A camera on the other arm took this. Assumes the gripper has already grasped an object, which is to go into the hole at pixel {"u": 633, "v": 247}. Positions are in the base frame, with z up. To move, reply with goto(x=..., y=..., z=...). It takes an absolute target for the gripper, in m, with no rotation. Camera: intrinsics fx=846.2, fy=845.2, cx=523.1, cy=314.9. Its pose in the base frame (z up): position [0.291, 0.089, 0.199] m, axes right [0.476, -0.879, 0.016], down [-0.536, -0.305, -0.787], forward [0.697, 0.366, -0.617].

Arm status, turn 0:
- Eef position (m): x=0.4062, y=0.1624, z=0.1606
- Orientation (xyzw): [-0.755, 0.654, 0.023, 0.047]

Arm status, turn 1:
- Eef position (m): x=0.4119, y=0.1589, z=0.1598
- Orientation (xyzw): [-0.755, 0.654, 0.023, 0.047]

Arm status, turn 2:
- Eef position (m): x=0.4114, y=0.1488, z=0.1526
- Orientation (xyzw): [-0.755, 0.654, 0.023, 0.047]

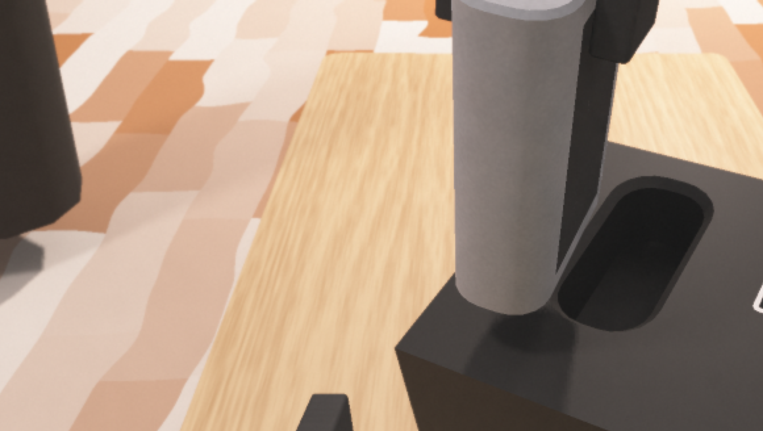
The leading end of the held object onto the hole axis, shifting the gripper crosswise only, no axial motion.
goto(x=0.4279, y=0.1334, z=0.1558)

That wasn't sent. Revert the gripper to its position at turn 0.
goto(x=0.4062, y=0.1624, z=0.1606)

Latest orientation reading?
[-0.755, 0.654, 0.023, 0.047]

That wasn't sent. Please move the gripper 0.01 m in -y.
goto(x=0.4114, y=0.1388, z=0.1526)
